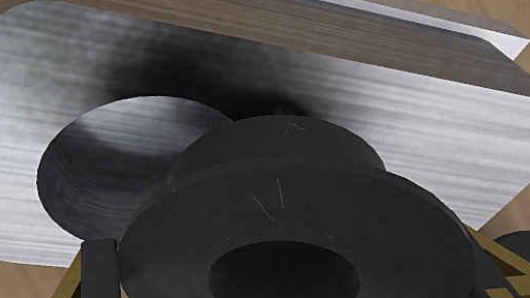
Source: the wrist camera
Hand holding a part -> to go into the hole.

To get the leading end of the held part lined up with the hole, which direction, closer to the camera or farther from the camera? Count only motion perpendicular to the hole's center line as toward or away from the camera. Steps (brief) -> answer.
Leading end at (272,196), hole at (146,183)
Gap along the axis ≈ 4.2 mm
Pushed straight in, it lands at (265,178)
Its miss has a component of 24.4 px farther from the camera
Scale that way ≈ 3.81 px/mm
Offset = 24.4 / 3.81 = 6.4 mm
Answer: closer

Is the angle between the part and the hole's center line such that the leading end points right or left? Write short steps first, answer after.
Leading end at (272,196)
10 mm back along its center line: (277,243)
If it were straight, that would be at (291,243)
The difference has a component of 14.2 px left
At about 6.52 px/mm, that's 14.2 / 6.52 = 2.2 mm
Its tail end leans asin(2.2 / 10) = 13° that way, so its leading end points right
Answer: right
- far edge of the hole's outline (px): (170,245)
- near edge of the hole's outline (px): (113,102)
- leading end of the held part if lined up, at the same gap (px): (148,201)
